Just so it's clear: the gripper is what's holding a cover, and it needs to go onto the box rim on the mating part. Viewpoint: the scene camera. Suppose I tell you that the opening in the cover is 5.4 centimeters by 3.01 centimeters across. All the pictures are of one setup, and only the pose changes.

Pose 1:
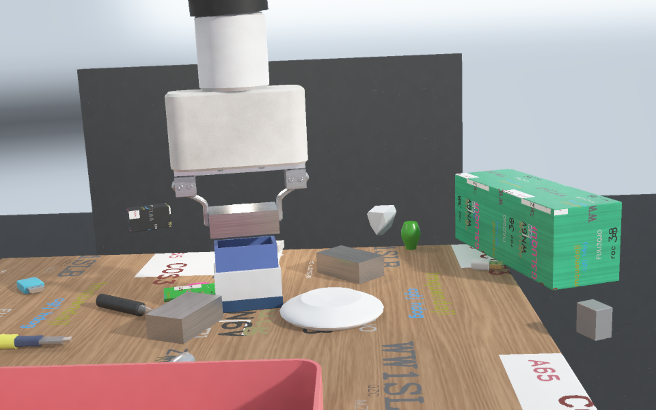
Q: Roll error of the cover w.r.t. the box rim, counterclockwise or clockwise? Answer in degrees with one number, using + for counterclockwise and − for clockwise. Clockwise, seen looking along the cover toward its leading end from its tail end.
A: 0

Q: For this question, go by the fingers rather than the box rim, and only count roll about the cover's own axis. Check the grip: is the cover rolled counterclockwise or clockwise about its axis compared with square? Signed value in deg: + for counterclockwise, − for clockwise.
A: 0

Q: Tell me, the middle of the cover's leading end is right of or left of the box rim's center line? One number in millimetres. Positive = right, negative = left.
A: 0.0

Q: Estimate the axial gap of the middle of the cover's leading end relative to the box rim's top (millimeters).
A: 9.5

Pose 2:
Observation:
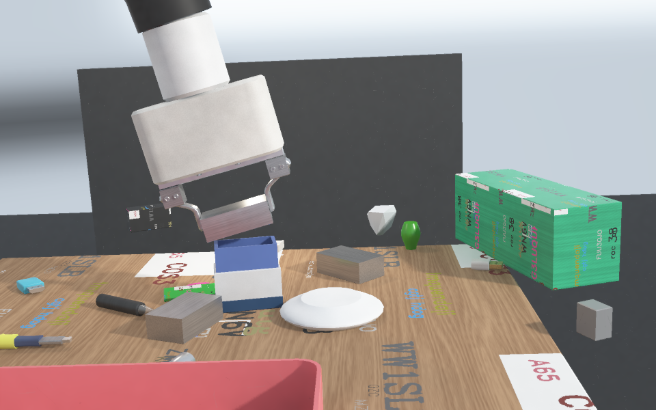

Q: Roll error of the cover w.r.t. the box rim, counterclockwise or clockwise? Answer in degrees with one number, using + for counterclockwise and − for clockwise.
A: -3

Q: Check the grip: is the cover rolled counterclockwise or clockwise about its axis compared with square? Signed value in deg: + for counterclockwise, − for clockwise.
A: 5

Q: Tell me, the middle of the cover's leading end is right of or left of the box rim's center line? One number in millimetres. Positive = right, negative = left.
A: -3.0

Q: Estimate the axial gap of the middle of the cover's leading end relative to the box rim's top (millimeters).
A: 10.4

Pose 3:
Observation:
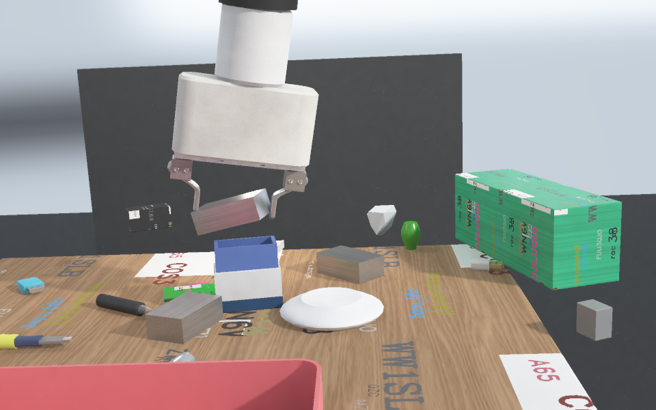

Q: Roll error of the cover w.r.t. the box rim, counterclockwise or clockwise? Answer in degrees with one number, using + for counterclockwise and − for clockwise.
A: -22

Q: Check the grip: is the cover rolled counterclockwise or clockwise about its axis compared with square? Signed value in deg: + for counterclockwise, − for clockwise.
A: -24

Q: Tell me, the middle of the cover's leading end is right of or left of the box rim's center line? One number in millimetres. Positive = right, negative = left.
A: -6.9

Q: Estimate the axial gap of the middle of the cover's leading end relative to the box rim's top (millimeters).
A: 17.6

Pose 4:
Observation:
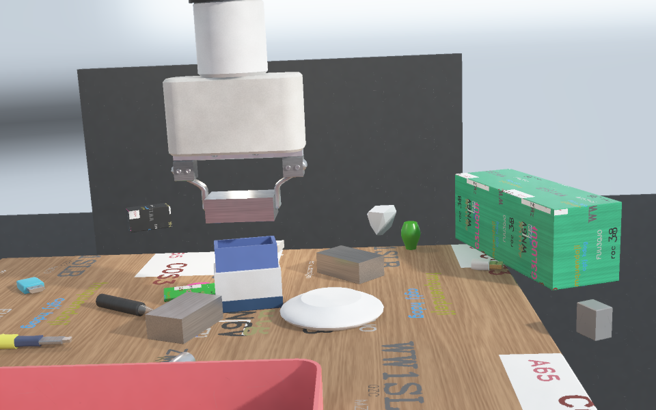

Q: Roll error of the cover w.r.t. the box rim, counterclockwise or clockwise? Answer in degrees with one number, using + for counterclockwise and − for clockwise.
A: -11

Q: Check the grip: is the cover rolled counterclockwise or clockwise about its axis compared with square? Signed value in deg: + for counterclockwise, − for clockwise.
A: 0

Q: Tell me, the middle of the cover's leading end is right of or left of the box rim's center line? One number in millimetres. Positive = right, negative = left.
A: -0.4

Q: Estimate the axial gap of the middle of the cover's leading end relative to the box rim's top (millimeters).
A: 20.4

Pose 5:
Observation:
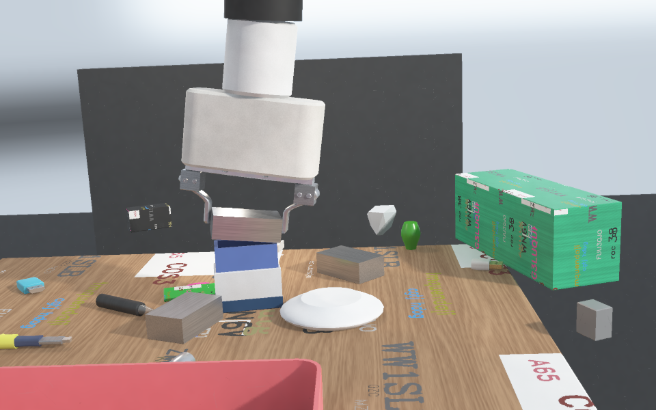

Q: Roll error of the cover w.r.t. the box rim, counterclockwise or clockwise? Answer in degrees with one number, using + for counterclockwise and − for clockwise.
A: 2

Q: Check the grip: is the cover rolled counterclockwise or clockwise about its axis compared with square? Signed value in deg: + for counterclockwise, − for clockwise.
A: 18

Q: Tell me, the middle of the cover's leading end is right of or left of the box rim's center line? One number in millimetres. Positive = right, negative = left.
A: 0.1

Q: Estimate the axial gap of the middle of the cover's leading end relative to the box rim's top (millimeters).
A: 5.1

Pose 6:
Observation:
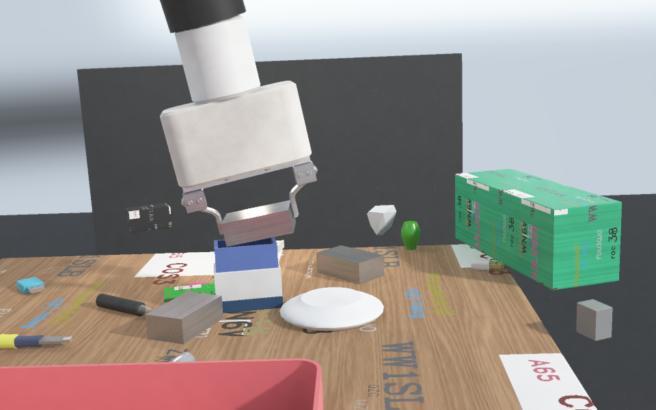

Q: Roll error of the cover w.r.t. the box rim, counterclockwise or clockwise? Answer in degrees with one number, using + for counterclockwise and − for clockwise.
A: -10

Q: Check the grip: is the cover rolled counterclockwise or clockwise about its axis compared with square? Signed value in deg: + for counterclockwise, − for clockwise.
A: -10

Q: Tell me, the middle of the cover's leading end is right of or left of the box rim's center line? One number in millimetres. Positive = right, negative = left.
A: 15.2

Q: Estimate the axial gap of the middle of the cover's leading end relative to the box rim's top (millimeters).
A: 5.9

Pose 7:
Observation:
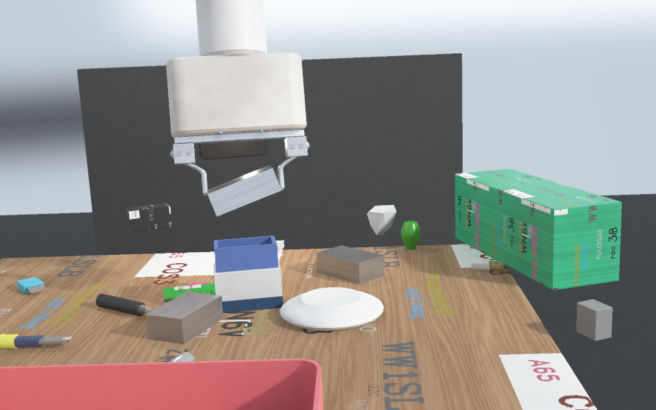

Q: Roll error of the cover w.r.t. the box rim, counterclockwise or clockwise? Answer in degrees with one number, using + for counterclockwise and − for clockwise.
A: 1

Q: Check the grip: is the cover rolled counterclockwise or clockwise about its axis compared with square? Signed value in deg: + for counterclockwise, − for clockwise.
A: -1

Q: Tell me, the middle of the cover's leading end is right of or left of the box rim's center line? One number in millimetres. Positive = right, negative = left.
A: 5.2

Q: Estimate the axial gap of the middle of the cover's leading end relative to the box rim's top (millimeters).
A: 35.8

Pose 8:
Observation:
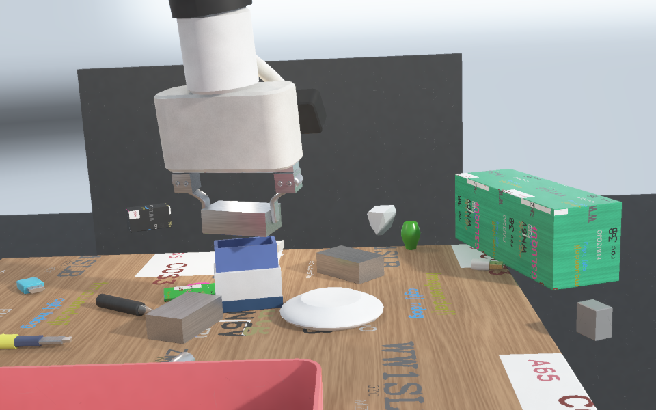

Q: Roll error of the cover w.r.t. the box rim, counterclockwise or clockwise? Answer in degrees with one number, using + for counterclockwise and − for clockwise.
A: -27

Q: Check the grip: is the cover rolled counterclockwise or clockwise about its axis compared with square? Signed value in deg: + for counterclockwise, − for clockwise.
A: 0

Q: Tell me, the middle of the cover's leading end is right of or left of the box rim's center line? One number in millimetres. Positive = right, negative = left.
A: -1.4

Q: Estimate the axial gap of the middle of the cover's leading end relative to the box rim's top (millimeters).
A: 12.5
